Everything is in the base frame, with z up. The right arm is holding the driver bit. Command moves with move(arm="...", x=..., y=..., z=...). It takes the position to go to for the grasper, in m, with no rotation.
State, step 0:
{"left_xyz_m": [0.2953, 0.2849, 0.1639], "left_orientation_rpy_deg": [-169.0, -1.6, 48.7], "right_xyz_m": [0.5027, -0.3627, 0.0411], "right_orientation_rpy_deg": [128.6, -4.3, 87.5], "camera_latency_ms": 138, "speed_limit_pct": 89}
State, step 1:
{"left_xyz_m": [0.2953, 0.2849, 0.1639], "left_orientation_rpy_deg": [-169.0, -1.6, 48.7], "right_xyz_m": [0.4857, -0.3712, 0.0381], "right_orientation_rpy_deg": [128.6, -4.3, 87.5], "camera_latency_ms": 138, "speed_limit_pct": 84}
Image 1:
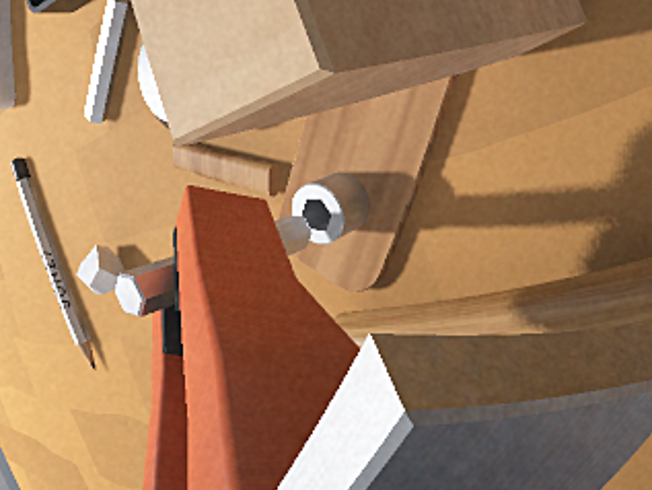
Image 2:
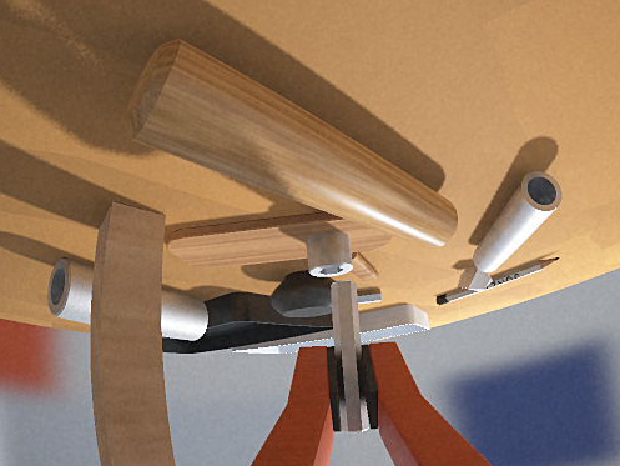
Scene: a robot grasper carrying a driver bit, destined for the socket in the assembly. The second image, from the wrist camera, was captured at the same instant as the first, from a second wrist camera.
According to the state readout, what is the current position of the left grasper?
[0.2953, 0.2849, 0.1639]
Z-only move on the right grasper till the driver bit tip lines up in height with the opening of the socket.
move(arm="right", x=0.4857, y=-0.3712, z=0.0335)
